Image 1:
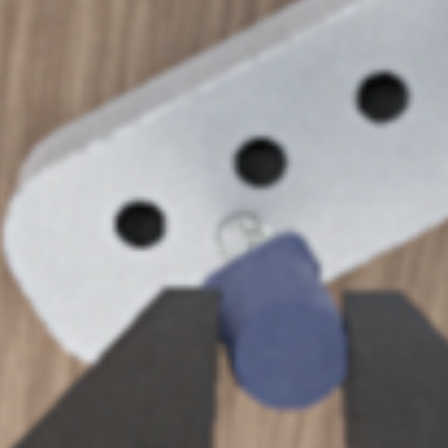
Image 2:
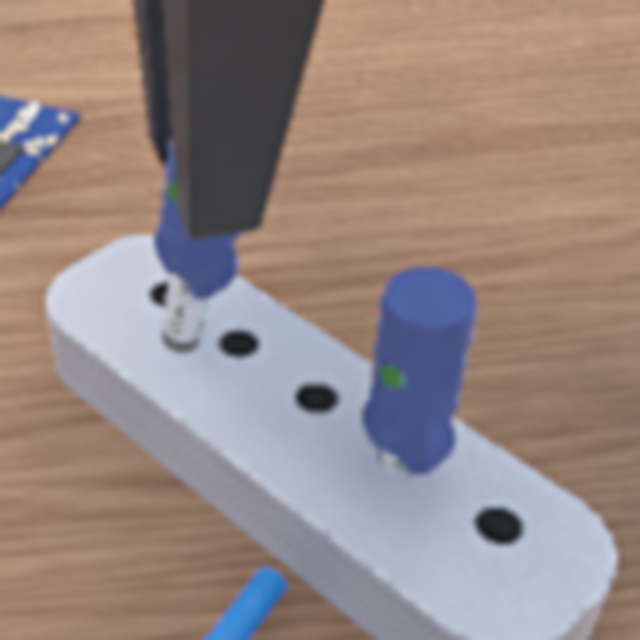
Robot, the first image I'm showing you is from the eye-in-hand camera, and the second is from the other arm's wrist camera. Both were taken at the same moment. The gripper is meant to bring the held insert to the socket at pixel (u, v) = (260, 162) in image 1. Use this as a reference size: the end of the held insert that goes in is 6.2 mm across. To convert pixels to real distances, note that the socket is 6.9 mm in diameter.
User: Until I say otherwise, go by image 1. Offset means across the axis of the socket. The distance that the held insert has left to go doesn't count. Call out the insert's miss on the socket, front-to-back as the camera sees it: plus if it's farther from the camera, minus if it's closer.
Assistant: +9.1 mm
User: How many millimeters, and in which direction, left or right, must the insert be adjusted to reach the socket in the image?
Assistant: 2.7 mm, right
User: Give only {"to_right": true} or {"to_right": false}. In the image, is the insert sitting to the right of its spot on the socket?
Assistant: {"to_right": false}
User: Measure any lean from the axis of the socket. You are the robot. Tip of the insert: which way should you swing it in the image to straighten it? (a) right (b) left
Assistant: a
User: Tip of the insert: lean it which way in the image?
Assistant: Right
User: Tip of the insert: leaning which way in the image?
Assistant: Left
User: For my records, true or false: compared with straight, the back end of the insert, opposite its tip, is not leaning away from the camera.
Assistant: True
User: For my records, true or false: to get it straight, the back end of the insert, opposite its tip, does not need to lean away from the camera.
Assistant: False
